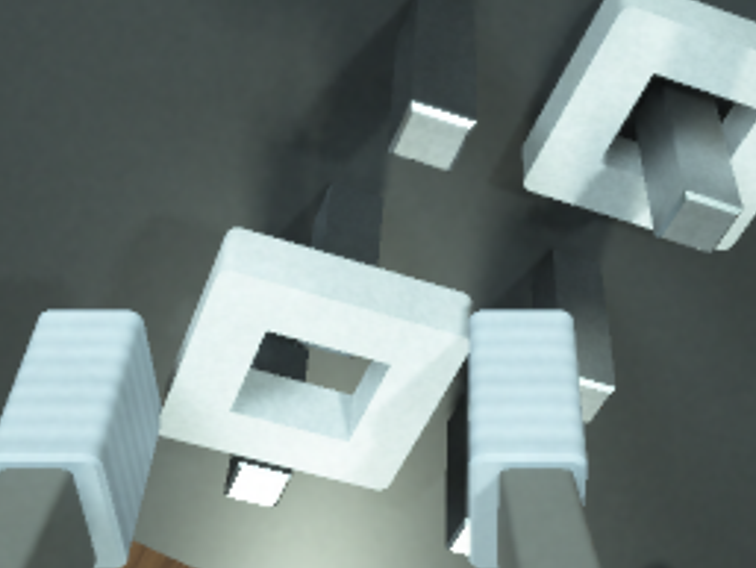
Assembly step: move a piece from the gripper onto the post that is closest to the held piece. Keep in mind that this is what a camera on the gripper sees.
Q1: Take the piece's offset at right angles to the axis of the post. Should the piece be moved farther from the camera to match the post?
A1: No

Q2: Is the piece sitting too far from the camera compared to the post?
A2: Yes

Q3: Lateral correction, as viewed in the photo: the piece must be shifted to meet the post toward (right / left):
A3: Right

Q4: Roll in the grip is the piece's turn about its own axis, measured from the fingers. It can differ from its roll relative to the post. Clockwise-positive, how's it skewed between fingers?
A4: +22°

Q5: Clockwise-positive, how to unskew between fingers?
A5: -22°

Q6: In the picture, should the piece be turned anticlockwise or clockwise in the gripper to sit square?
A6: anticlockwise
